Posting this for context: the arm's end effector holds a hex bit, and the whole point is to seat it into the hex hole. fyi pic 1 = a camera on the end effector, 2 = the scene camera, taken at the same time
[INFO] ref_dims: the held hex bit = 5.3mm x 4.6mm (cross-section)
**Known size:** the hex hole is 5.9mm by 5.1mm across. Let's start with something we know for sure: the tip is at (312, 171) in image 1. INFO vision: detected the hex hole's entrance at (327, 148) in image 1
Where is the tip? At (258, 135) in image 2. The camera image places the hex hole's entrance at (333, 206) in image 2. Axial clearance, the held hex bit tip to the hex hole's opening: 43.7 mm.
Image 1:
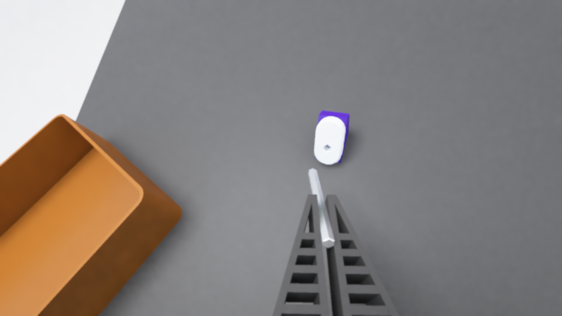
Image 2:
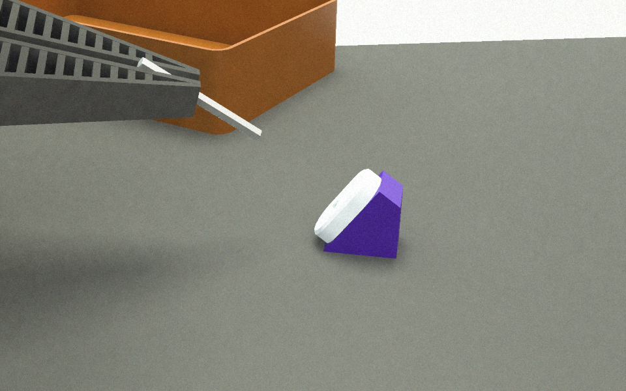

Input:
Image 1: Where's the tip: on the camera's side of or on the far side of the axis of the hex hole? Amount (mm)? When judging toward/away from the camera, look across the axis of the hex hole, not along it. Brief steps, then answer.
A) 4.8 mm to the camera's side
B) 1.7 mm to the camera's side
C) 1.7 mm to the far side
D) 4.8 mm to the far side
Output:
Image 1: tip at (312, 171), hex hole at (327, 148)
Image 2: tip at (258, 135), hex hole at (333, 206)
Let g be the gap along the axis, d the offset away from image 1's camera, and s the offset to the right in image 1
s ≈ -1.8 mm
In image 1 it looks 16.3 mm out along the axis: 0.47 g + 0.88 d + 0.01 s = 16.3
In image 2 it looks 42.5 mm out along the axis: 0.98 g + 0.13 d - 0.14 s = 42.5
Solving: g = 43.8 mm, d = -4.8 mm
Answer: A
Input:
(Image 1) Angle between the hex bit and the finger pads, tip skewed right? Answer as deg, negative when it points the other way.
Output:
0
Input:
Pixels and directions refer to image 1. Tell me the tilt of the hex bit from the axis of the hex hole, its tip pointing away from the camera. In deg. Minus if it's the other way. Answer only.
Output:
10
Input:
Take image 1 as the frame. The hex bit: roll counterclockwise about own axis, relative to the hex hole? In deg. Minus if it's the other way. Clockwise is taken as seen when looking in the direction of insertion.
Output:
0
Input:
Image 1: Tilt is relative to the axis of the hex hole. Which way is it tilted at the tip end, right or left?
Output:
left
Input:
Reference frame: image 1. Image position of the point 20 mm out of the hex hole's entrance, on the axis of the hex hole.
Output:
(321, 160)
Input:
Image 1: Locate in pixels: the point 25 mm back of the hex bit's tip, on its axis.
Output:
(317, 195)
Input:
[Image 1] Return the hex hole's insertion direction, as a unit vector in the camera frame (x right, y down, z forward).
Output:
[0.36, -0.45, 0.82]
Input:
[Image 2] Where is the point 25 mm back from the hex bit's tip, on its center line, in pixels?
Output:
(209, 105)
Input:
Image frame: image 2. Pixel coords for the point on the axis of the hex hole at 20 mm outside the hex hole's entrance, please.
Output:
(296, 177)
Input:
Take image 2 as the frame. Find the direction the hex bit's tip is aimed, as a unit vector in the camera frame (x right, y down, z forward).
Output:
[0.75, 0.45, 0.49]
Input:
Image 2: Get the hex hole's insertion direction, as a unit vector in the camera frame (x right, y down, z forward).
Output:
[0.78, 0.60, 0.17]
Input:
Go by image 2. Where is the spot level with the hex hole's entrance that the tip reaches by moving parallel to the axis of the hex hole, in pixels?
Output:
(340, 198)
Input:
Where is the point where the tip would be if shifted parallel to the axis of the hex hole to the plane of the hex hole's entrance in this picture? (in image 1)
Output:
(327, 142)
